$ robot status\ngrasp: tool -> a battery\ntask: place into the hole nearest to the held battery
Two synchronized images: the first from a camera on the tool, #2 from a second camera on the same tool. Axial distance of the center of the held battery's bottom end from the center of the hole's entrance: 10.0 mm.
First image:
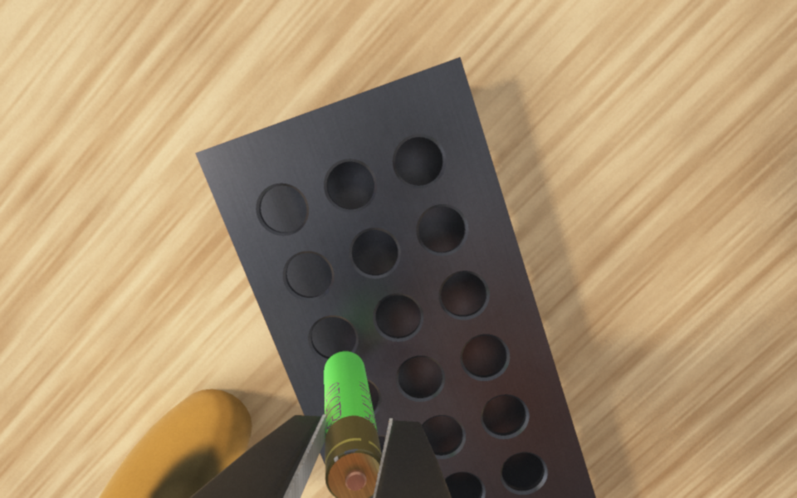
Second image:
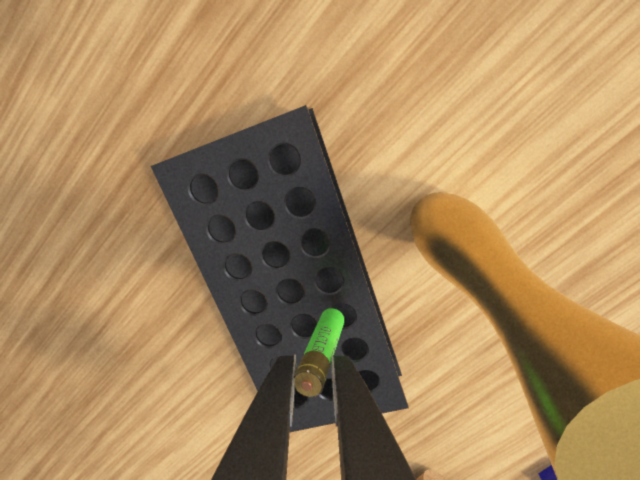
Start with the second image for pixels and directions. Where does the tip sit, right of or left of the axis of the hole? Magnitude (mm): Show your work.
Tip at (332, 318), hole at (342, 316)
Gap along the axis ≈ 10.0 mm
Pushed straight in, it lands at (333, 307)
Its miss has a component of 9.1 px left
Scale that way ≈ 2.11 px/mm
Offset = 9.1 / 2.11 = 4.3 mm
=> 4.3 mm left
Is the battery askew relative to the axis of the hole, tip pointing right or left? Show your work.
Tip at (332, 318)
30 mm back along its center line: (317, 359)
If it were straight, that would be at (329, 360)
The difference has a component of 11.8 px left
At about 2.73 px/mm, that's 11.8 / 2.73 = 4.3 mm
Its rear end leans asin(4.3 / 30) = 8° that way, so its tip points right
=> right
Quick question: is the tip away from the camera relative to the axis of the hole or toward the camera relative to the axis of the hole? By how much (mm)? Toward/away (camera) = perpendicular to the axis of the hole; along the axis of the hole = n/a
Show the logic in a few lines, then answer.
The second image: tip at (332, 318), hole at (342, 316)
The first image: tip at (344, 369), hole at (333, 339)
Let g be the gap along the axis, d the offset away from the second image's camera, and s the offset to the right in the second image
s ≈ -4.3 mm
In the second image it looks 1.1 mm out along the axis: 0.5 g + 0.87 d + 0.02 s = 1.1
In the first image it looks 6.4 mm out along the axis: 0.37 g - 0.89 d + 0.27 s = 6.4
Solving: g = 10.0 mm, d = -4.4 mm
=> 4.4 mm toward
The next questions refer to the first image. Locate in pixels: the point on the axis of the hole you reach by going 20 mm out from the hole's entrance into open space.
(322, 369)
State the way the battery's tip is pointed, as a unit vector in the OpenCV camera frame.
[-0.15, -0.19, 0.97]
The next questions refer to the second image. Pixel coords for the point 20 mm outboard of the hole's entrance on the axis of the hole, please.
(341, 340)
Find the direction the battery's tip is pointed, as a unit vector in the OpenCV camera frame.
[0.24, -0.29, 0.93]
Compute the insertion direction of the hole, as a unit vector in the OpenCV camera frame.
[0.10, -0.31, 0.95]
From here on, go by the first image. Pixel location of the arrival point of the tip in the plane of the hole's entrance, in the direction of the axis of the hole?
(348, 354)
